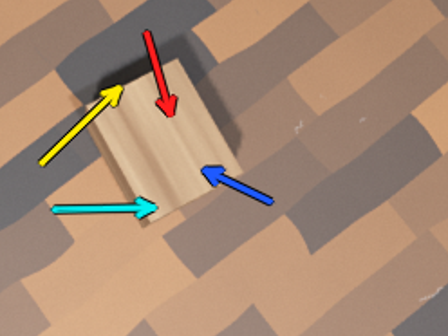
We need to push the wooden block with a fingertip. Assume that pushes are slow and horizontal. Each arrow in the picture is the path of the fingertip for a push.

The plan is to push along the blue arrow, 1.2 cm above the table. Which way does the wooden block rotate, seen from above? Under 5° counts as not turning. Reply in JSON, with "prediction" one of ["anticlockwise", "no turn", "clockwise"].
{"prediction": "no turn"}
